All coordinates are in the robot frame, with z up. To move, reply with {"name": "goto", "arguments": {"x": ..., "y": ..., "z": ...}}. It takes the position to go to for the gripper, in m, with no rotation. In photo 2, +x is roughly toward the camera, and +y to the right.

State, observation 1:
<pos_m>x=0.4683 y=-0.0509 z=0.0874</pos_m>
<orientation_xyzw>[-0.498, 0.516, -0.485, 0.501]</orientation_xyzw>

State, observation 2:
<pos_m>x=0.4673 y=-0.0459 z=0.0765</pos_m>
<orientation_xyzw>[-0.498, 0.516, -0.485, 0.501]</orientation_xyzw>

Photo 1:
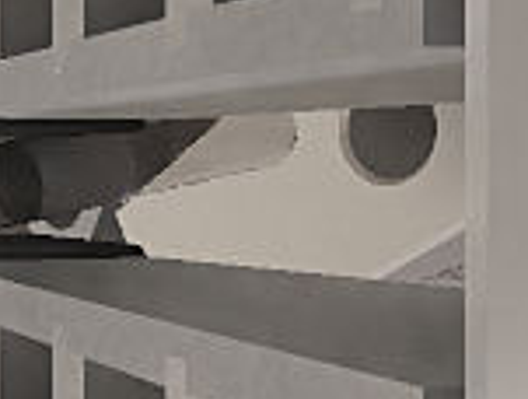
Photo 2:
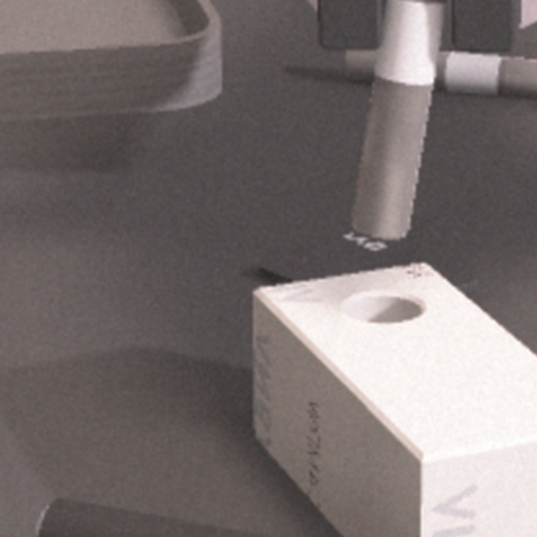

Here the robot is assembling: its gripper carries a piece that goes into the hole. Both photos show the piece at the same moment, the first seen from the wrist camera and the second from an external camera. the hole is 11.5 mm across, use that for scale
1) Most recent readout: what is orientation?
[-0.498, 0.516, -0.485, 0.501]

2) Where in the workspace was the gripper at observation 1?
x=0.4683 y=-0.0509 z=0.0874

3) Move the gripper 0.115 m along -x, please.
{"name": "goto", "arguments": {"x": 0.3523, "y": -0.0459, "z": 0.0765}}

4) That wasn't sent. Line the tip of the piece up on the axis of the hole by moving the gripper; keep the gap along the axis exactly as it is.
{"name": "goto", "arguments": {"x": 0.4643, "y": -0.0455, "z": 0.0765}}
